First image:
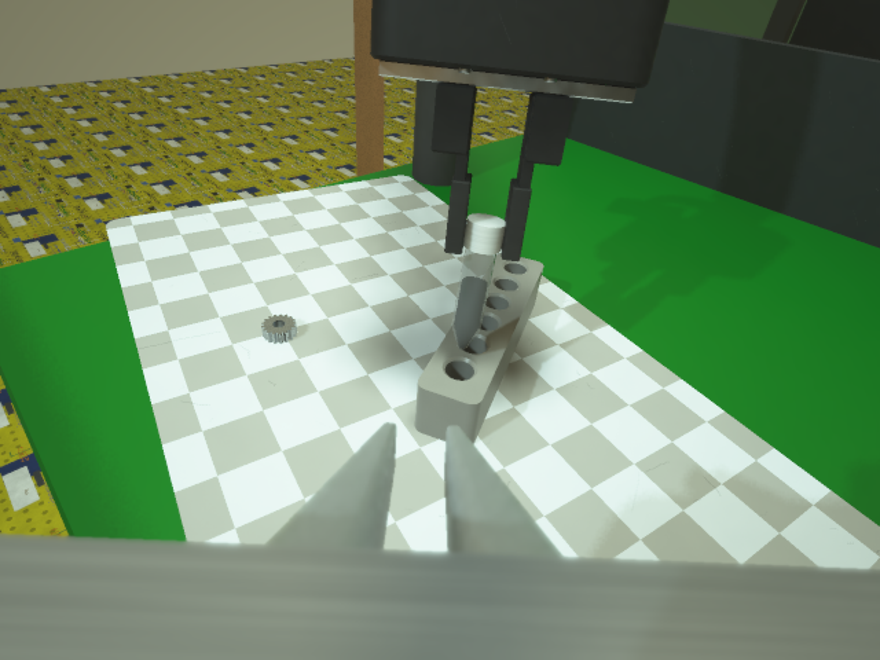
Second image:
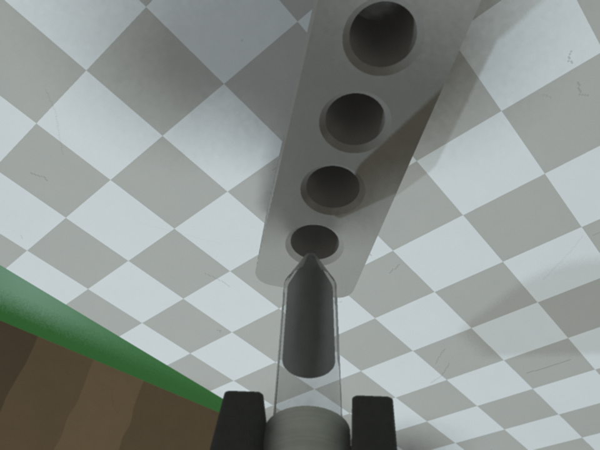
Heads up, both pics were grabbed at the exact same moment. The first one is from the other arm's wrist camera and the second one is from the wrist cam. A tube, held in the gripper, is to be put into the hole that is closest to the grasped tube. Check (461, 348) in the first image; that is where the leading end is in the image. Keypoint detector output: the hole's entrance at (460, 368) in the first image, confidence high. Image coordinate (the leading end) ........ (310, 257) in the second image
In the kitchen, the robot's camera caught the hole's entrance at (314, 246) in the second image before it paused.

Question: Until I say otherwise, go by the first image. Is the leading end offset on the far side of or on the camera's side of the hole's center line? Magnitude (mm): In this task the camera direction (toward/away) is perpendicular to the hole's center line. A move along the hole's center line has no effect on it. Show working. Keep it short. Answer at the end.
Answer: The first image: leading end at (461, 348), hole at (460, 368)
The second image: leading end at (310, 257), hole at (314, 246)
Let g be the gap along the axis, d the offset away from the first image's camera, and s the offset to the right in the first image
s ≈ -0.5 mm
In the first image it looks 10.9 mm out along the axis: 0.75 g + 0.67 d = 10.9
In the second image it looks 3.7 mm out along the axis: 0.7 g - 0.71 d - 0.05 s = 3.7
Solving: g = 10.2 mm, d = 4.9 mm
Answer: Far side, 4.9 mm
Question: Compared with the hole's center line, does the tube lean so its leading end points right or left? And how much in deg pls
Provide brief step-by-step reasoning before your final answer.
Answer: Leading end at (461, 348)
50 mm back along its center line: (477, 266)
If it were straight, that would be at (472, 270)
The difference has a component of 5.0 px right
At about 2.02 px/mm, that's 5.0 / 2.02 = 2.5 mm
Its tail end leans asin(2.5 / 50) = 3° that way, so its leading end points left
Answer: Left, 3 degrees
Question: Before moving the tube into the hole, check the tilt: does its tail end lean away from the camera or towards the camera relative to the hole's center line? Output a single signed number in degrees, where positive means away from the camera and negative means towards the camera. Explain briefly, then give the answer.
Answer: If it were straight, the tube would be seen about 50° from end-on
It's seen about 57° from end-on
Its tail end leans 57 - 50 = 7° away from the camera, so its leading end points towards the camera
Answer: +7
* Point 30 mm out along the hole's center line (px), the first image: (465, 325)
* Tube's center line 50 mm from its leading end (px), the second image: (308, 391)
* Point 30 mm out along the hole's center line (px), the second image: (308, 318)
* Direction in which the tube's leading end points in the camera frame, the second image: [0.03, -0.57, 0.82]
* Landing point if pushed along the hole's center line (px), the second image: (312, 235)
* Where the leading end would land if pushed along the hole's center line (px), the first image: (459, 362)
